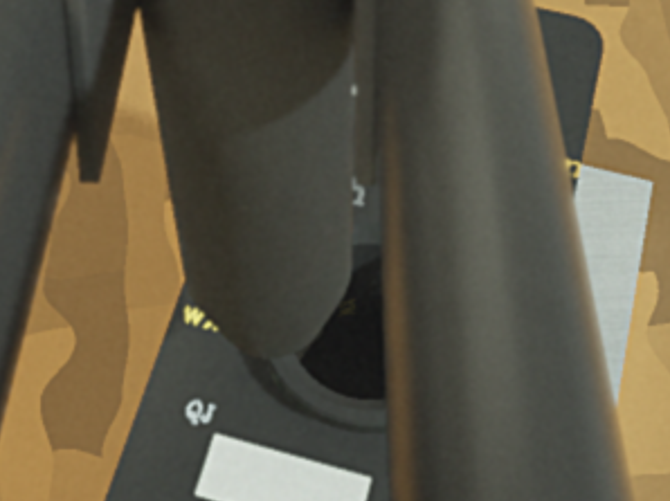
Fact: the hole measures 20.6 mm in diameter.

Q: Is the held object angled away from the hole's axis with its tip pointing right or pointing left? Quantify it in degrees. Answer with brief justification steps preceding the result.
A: Tip at x=271, y=305
50 mm back along its center line: x=252, y=65
If it were straight, that would be at x=252, y=70
The difference has a component of 0.1 px left
At about 10.83 px/mm, that's 0.1 / 10.83 = 0.0 mm
Its top leans asin(0.0 / 50) = 0° that way
=> 0°
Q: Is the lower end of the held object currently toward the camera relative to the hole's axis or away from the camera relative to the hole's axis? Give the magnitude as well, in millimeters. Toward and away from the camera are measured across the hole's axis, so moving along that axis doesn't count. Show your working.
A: Tip at x=271, y=305, hole at x=369, y=312
Gap along the axis ≈ 10.4 mm
Pushed straight in, it lands at x=274, y=341
Its miss has a component of 26.9 px toward the camera
Scale that way ≈ 7.77 px/mm
Offset = 26.9 / 7.77 = 3.5 mm
=> Toward, 3.5 mm
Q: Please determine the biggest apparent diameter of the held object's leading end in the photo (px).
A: 111 px
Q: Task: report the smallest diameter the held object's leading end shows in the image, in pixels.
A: 103 px
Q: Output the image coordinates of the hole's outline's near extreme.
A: x=373, y=394
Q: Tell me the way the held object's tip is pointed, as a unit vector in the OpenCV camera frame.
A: [0.01, 0.66, 0.75]
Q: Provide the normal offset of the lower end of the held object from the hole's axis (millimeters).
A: 12.3 mm
